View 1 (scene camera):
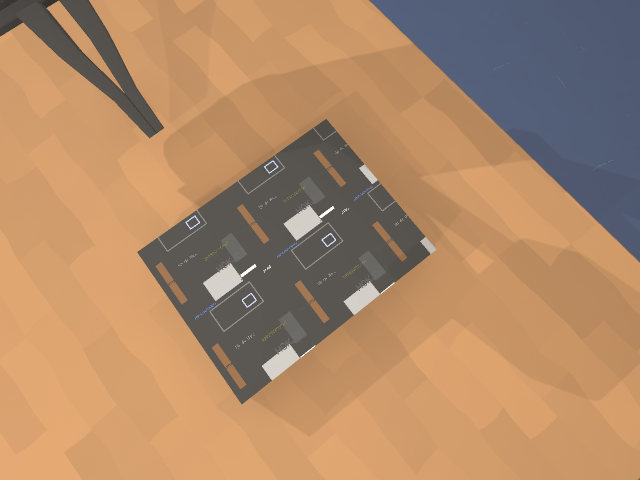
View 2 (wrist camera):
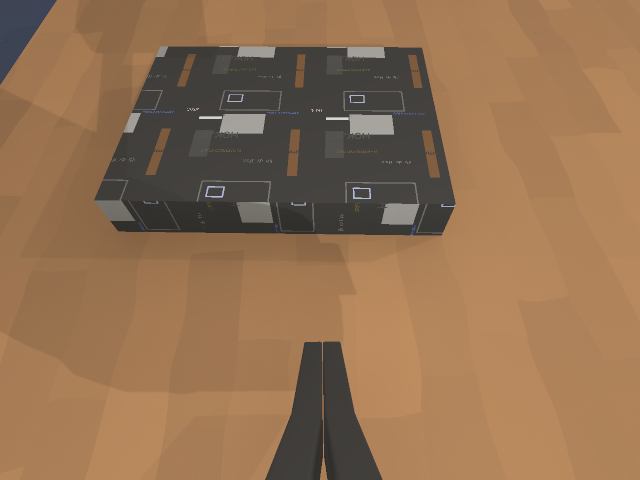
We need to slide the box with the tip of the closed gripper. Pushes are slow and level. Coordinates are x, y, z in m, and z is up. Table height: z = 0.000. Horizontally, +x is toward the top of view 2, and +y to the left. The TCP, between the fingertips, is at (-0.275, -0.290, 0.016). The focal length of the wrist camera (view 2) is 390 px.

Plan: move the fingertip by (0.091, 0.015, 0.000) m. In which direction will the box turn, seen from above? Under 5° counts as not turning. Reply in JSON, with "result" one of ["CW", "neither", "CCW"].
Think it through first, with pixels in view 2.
The push goes from (322, 362) to (285, 144).
In view 2, it goes mostly up.
The center of mass is at (285, 130). Projected to the push's height, it's at (284, 120).
The push's line passes through the center of mass.
Pushing up, through the center of mass, slides it with almost no turn.
Answer: {"result": "neither"}
